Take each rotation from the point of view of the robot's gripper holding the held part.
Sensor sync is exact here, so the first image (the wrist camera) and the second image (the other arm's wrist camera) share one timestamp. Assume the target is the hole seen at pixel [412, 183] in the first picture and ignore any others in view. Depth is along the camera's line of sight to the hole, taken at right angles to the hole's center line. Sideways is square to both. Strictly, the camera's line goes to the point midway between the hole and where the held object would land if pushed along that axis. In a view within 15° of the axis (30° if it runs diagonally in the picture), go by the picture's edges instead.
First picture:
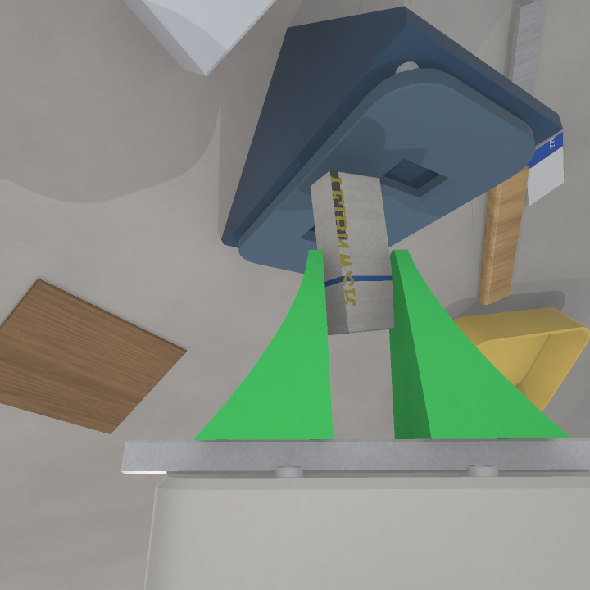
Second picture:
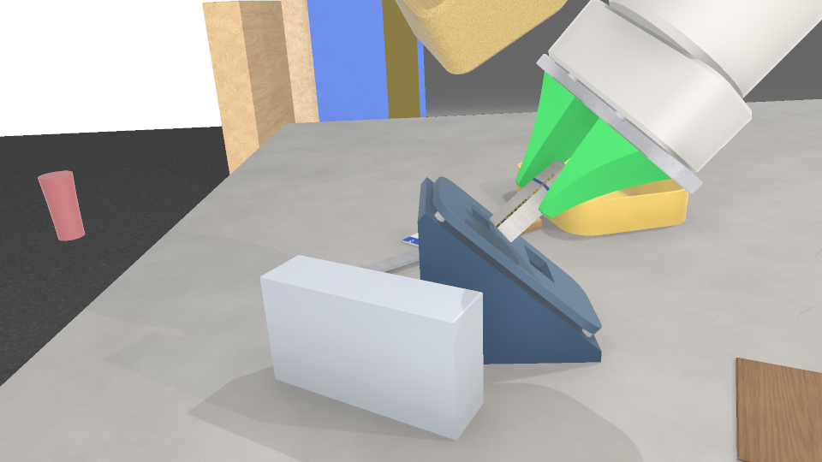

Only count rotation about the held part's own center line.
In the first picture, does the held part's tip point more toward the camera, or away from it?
away

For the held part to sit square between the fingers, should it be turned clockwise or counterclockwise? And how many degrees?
28.1° counterclockwise

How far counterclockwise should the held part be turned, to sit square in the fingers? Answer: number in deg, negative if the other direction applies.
28.1
